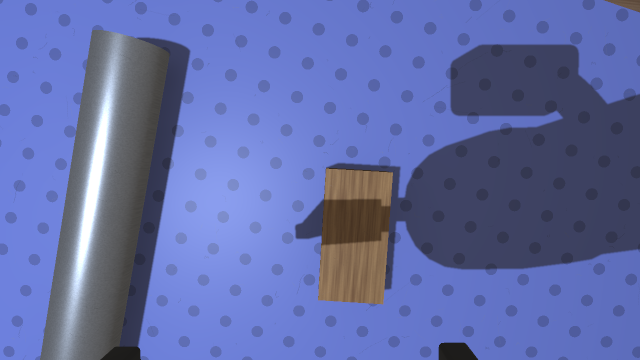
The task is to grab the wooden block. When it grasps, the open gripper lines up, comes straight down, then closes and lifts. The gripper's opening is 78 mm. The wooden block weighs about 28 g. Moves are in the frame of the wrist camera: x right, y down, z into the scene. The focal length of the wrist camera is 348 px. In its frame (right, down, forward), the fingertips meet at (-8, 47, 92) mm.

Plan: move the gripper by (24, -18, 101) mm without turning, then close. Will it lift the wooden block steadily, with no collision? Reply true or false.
true

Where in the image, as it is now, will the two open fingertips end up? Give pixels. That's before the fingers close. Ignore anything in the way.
(277, 233) and (419, 231)

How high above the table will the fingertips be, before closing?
9 mm

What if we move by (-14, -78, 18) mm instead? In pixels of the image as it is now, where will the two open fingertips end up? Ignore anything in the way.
(124, 83) and (372, 78)

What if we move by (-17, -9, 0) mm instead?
(77, 325) and (373, 321)

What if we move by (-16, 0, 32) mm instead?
(141, 313) and (361, 310)

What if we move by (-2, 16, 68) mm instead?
(213, 318) and (383, 316)

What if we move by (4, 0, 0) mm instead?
(157, 359) and (454, 356)
